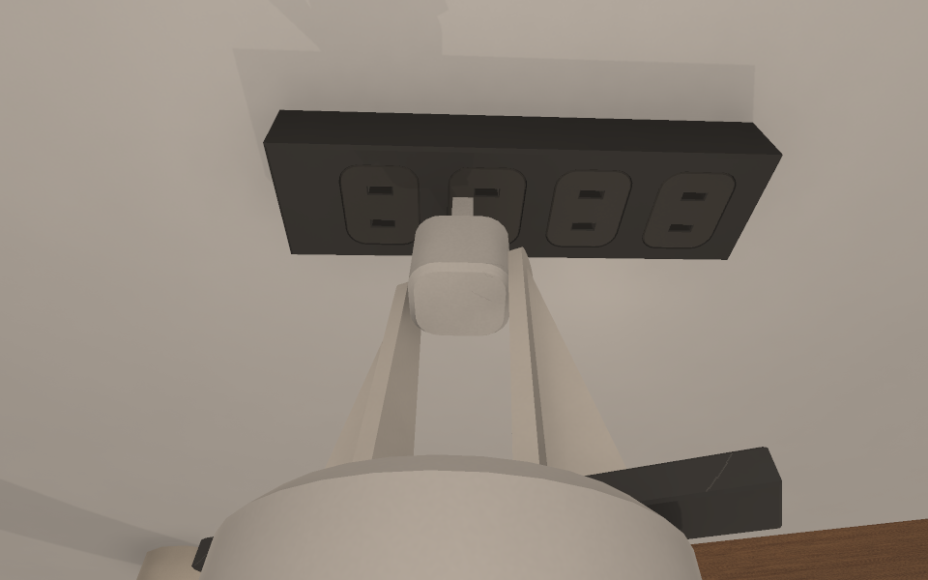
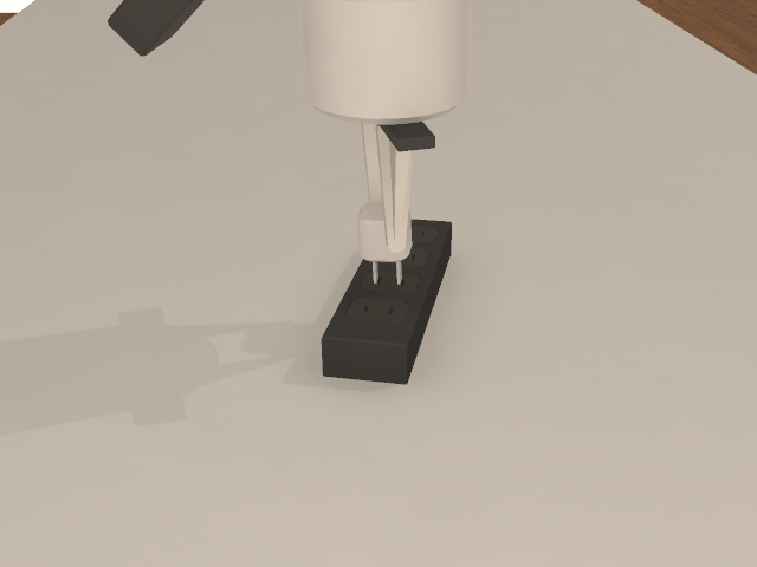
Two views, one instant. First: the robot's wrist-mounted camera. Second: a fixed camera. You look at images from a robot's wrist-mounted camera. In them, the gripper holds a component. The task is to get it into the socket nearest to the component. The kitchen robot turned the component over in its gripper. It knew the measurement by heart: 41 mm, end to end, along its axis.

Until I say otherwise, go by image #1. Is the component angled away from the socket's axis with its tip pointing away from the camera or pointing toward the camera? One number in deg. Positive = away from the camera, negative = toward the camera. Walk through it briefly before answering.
If it were straight, the component would be seen about 36° from end-on
It's seen about 34° from end-on
Its rear end leans 36 - 34 = 2° toward the camera, so its tip points away from the camera
So: +2
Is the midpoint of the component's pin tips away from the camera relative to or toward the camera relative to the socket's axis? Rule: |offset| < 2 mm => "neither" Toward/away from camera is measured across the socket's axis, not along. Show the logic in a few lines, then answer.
Image #1: tip at x=462, y=216, socket at x=485, y=209
Image #2: tip at x=387, y=281, socket at x=390, y=281
Let g be the gap along the axis, d the offset away from image #1's camera, and s the offset to the right in image #1
s ≈ -7.4 mm
In image #1 it looks 1.3 mm out along the axis: 0.58 g + 0.81 d + 0.03 s = 1.3
In image #2 it looks 0.0 mm out along the axis: 0.9 g - 0.03 d + 0.44 s = 0.0
Solving: g = 3.6 mm, d = -0.7 mm
So: neither
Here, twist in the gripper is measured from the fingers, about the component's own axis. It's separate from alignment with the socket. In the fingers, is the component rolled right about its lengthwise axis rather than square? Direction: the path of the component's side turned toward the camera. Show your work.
Across its tip, its midline runs from x=453, y=215 to x=472, y=216
Square in the fingers, that would run from x=453, y=219 to x=472, y=212
So it's rolled about 24° right
So: yes
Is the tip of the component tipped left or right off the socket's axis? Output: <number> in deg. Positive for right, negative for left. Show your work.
Tip at x=462, y=216
30 mm back along its center line: x=460, y=277
If it were straight, that would be at x=465, y=280
The difference has a component of 4.9 px left
At about 3.63 px/mm, that's 4.9 / 3.63 = 1.3 mm
Its rear end leans asin(1.3 / 30) = 2° that way, so its tip points right
So: +2
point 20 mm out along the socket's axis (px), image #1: x=489, y=249
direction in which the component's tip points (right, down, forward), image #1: [0.02, -0.67, 0.74]
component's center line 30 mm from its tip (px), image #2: x=384, y=230
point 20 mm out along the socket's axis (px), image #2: x=390, y=247
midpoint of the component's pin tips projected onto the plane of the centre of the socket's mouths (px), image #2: x=387, y=287
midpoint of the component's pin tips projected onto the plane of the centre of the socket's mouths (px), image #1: x=462, y=209
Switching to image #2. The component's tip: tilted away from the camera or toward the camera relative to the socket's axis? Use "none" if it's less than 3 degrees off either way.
none
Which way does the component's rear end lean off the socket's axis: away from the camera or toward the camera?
toward
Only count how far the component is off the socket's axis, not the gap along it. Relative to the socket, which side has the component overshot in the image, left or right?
Left
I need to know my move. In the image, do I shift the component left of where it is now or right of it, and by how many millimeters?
Right of it, 1.3 mm
